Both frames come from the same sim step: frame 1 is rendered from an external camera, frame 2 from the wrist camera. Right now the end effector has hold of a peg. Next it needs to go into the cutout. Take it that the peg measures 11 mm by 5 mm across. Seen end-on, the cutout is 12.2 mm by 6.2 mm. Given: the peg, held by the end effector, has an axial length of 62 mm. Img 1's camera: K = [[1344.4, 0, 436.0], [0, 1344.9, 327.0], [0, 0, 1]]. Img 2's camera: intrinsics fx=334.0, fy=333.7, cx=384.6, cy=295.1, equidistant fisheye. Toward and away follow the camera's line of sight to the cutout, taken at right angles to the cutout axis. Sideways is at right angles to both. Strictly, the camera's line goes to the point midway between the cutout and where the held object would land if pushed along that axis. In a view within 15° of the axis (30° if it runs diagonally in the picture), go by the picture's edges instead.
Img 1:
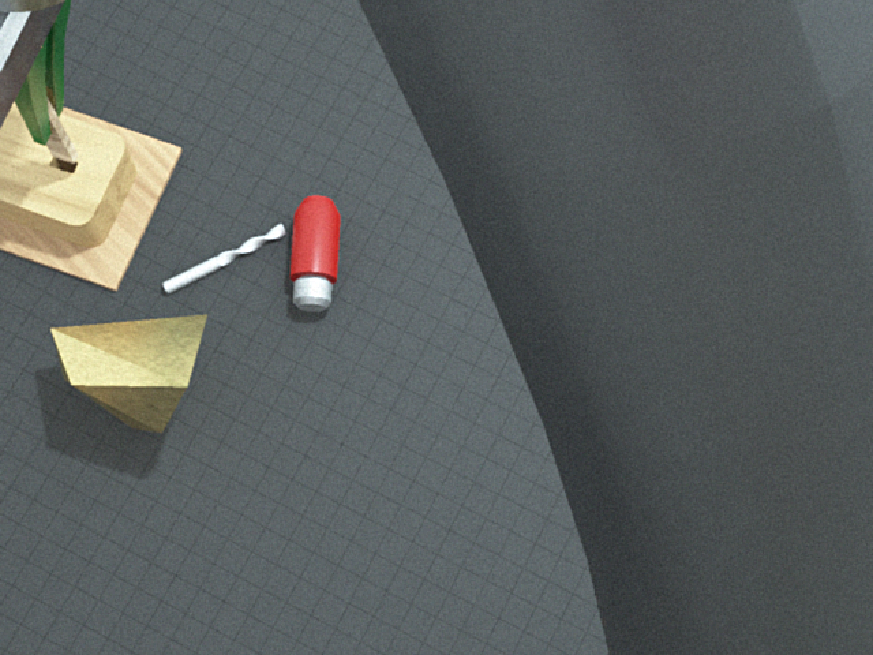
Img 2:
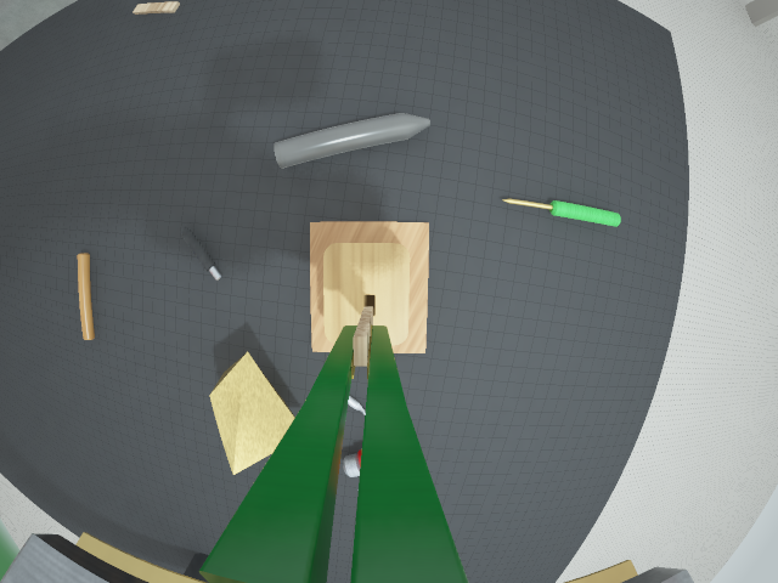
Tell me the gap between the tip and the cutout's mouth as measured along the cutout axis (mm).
11.5 mm

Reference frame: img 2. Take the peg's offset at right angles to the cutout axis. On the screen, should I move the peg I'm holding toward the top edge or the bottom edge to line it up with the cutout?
top

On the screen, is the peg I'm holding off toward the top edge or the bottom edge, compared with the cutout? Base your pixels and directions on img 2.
bottom

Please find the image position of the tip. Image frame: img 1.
(65, 155)

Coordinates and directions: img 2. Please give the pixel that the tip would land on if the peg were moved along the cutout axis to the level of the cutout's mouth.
(369, 312)

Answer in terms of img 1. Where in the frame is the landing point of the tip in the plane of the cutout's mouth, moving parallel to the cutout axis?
(71, 166)

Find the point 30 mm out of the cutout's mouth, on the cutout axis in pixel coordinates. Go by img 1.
(46, 134)

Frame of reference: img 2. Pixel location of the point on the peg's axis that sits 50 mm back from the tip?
(362, 342)

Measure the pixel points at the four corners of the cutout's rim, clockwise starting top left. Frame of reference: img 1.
(54, 153), (78, 162), (72, 173), (48, 165)

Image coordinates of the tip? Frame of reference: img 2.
(368, 316)

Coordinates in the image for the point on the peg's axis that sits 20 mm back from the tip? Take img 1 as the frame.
(54, 135)

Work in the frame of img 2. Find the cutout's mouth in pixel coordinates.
(369, 305)

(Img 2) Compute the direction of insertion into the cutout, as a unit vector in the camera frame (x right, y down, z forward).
[0.00, -0.14, 0.99]

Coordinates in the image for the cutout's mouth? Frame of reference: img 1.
(63, 163)

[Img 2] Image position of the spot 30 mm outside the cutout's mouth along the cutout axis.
(366, 316)

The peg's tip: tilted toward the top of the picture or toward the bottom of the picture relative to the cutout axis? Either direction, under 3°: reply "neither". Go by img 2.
neither

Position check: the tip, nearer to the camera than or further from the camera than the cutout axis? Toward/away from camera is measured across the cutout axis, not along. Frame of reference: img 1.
nearer

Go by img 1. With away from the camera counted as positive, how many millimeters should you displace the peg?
3.1 mm
